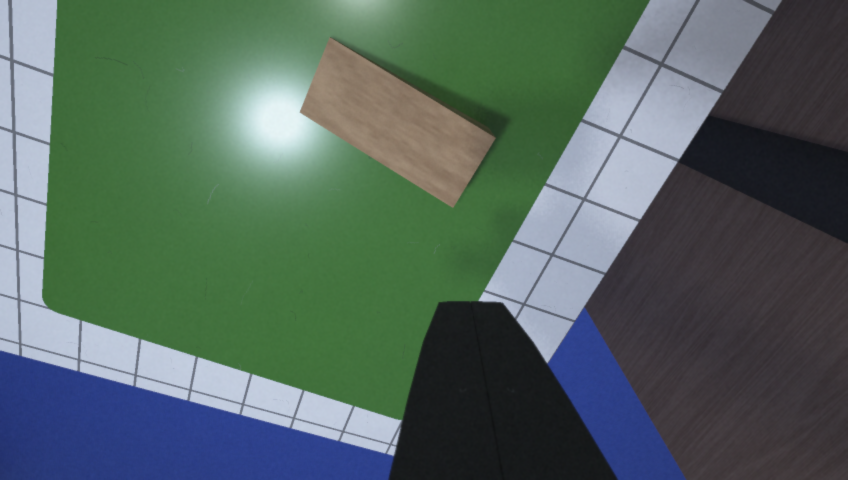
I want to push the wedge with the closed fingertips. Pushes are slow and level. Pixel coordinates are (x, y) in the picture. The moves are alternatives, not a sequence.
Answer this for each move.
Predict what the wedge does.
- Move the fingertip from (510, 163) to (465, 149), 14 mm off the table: It slides along with almost no turn.
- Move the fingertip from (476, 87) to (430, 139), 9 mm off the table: It slides, and turns clockwise by about 10° (seen from above).
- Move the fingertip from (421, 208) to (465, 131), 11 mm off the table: It slides, and turns counterclockwise by about 40° (seen from above).
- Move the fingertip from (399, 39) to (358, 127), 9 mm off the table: It slides, and turns counterclockwise by about 40° (seen from above).
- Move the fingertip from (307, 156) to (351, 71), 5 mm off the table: It slides, and turns clockwise by about 35° (seen from above).
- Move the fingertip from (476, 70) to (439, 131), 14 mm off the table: It slides, and turns clockwise by about 10° (seen from above).
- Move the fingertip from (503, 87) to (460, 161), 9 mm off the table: It slides, and turns clockwise by about 30° (seen from above).
